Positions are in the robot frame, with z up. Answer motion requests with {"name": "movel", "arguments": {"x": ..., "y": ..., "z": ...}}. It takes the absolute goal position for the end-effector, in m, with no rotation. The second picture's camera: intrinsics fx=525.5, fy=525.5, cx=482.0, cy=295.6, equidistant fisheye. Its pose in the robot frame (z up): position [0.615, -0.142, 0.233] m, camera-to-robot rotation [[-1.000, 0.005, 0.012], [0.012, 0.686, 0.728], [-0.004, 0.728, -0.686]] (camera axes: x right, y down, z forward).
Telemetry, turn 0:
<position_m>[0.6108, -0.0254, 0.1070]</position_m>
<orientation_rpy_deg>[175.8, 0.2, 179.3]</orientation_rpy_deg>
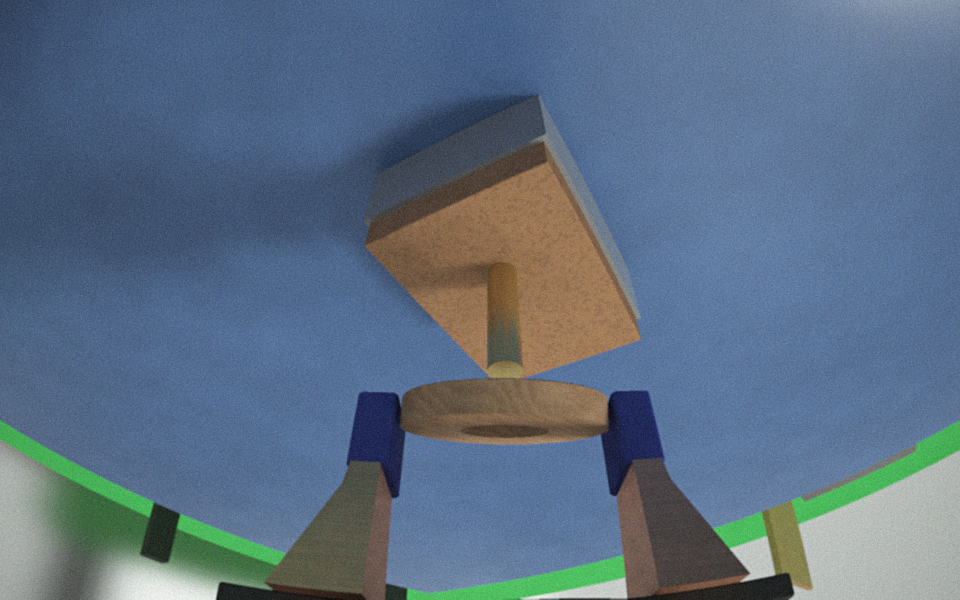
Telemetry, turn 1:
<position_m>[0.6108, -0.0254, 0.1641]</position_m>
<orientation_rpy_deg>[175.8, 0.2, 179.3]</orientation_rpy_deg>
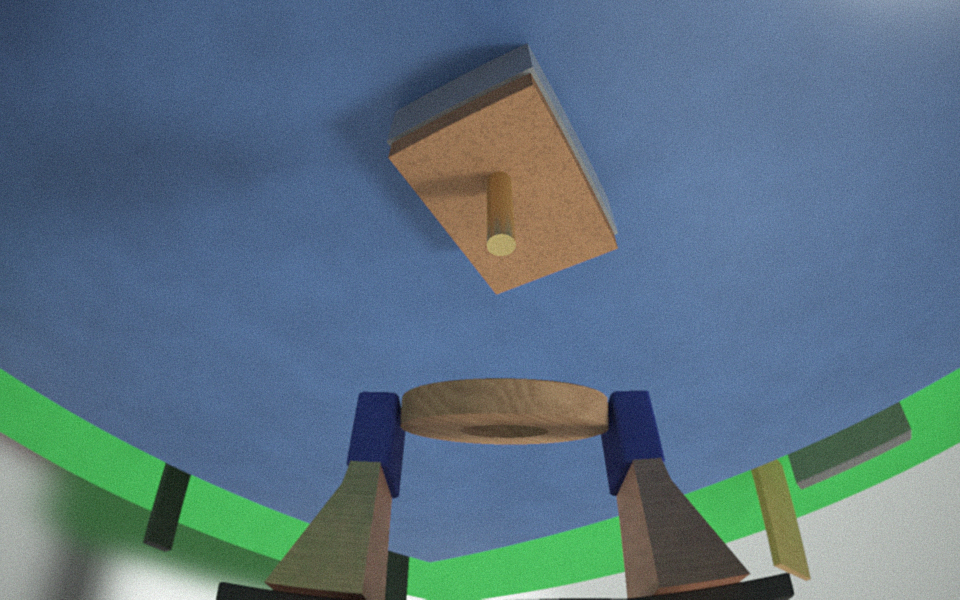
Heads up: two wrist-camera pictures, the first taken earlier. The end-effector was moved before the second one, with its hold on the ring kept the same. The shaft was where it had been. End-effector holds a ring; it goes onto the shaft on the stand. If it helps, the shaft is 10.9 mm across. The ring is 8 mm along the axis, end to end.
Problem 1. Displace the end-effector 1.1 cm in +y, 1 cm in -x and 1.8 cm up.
{"name": "movel", "arguments": {"x": 0.6008, "y": -0.0144, "z": 0.1821}}

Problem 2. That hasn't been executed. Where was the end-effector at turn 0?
[0.6108, -0.0254, 0.1070]
